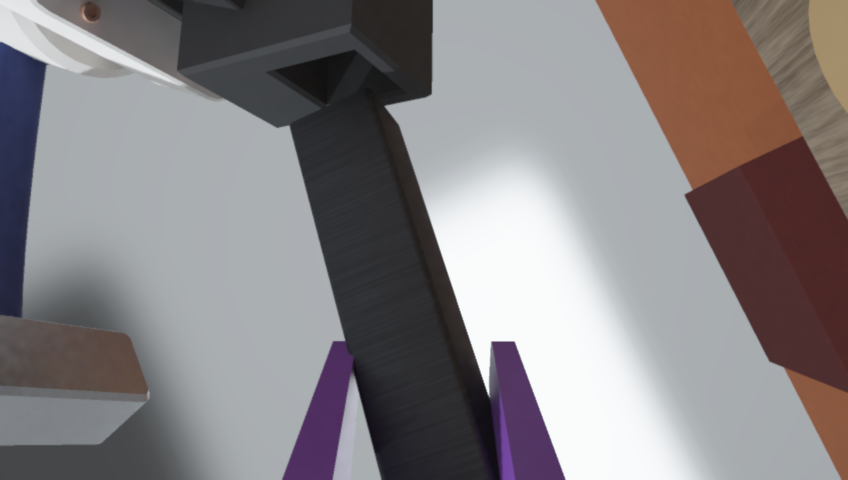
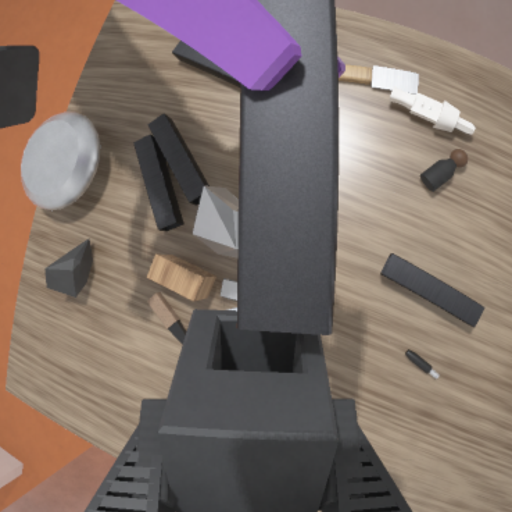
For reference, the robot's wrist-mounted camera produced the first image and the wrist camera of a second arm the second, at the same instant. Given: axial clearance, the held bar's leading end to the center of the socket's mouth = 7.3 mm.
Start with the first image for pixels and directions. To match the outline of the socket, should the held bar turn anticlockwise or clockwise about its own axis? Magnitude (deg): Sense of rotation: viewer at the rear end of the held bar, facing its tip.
Anticlockwise, 10°
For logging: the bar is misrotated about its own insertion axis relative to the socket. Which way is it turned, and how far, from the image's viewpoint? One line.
clockwise 10 degrees
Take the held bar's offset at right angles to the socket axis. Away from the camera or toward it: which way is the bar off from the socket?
away
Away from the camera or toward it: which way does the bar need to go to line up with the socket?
toward
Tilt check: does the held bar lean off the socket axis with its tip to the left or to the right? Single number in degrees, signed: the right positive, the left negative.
-16
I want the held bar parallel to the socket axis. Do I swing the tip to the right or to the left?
Right
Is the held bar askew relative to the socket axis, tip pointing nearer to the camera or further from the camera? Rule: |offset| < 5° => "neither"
Further
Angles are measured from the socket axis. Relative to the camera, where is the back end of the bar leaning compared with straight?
Toward the camera
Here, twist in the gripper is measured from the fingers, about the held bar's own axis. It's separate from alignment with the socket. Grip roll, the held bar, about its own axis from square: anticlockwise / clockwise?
Anticlockwise
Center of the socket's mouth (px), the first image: (338,83)
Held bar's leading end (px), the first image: (346,126)
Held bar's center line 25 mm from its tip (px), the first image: (374,221)
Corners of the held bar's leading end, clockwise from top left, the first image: (286,124), (369,86), (401,127), (326,161)
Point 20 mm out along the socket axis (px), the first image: (335,169)
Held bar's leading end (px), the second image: (288,321)
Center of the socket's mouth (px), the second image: (258,341)
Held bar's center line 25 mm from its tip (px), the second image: (291,210)
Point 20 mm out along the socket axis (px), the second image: (261,266)
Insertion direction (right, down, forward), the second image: [-0.02, 0.82, 0.57]
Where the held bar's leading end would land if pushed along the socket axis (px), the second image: (285,347)
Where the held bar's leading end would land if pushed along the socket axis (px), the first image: (347,96)
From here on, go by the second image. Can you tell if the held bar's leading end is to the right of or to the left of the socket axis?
Right
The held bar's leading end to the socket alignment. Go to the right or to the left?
Left
